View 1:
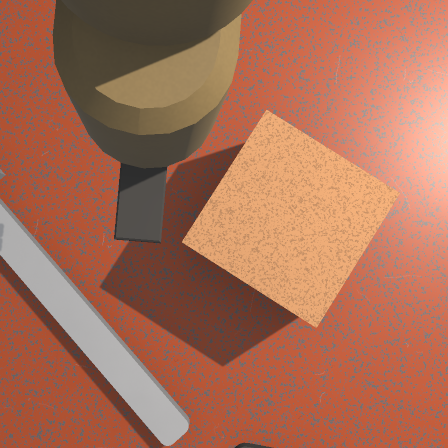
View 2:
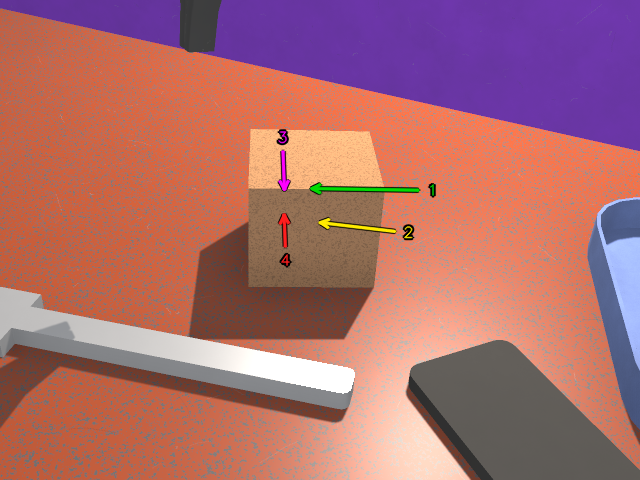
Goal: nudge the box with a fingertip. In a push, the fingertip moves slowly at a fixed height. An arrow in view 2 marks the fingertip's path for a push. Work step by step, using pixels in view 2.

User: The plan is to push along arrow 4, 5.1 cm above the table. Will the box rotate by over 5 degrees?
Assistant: Center of mass: (311, 206)
Path: (285, 246) to (284, 215)
Looking along the push, its line passes 2.0 cm left of the center of mass.
Pushing on the left turns it clockwise.
Answer: Yes.
